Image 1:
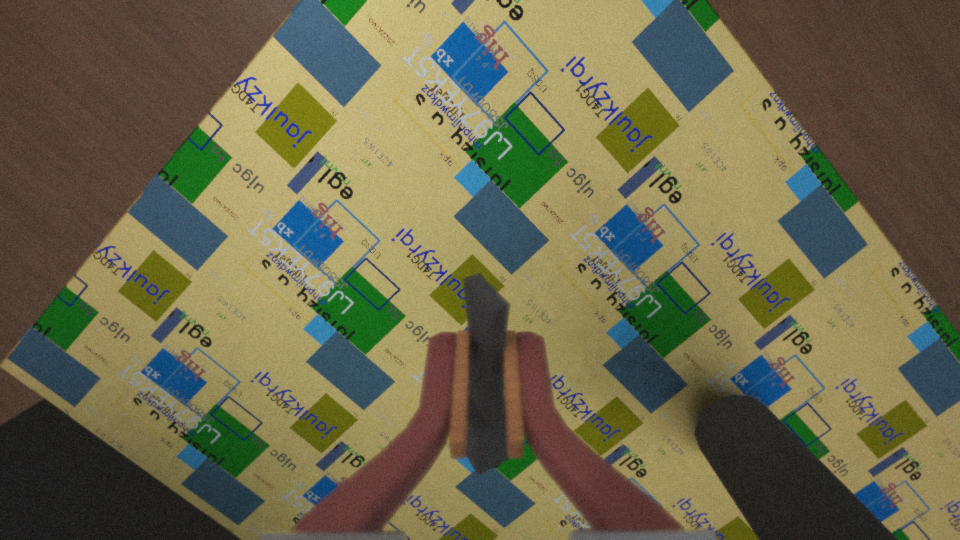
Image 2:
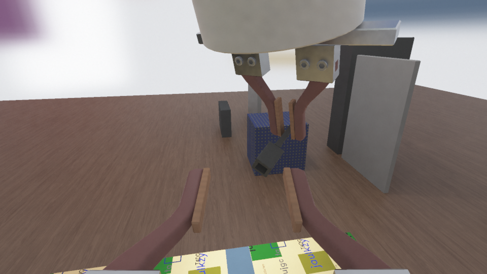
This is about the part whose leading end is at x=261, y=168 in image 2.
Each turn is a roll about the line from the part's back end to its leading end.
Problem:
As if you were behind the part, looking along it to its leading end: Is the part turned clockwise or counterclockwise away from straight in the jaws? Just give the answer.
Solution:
Counterclockwise

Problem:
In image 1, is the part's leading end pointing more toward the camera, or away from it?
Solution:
Away

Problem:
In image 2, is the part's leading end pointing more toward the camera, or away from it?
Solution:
Toward
